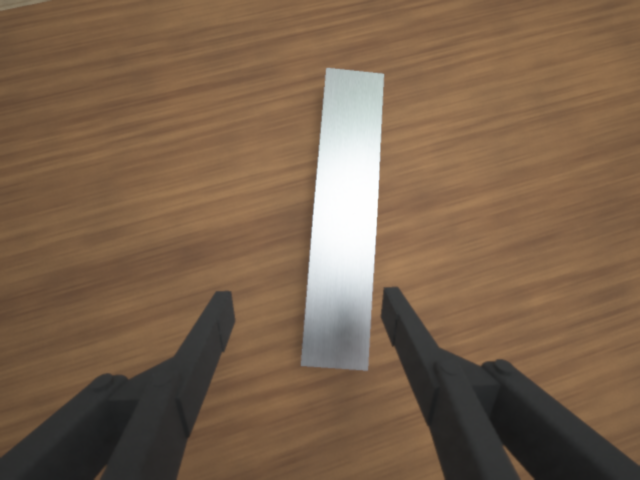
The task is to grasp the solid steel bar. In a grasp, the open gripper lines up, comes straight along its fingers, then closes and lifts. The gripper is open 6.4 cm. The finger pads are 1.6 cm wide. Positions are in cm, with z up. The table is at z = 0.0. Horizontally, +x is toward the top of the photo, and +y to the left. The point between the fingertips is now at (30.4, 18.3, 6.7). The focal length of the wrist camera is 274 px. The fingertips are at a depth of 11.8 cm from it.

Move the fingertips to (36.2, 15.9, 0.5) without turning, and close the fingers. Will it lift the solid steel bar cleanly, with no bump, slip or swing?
Yes

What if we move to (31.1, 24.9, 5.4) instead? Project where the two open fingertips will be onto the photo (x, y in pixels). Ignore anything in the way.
(98, 289) and (237, 286)

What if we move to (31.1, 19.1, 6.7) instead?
(215, 290) and (363, 286)

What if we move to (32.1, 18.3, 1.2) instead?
(258, 270) and (358, 267)
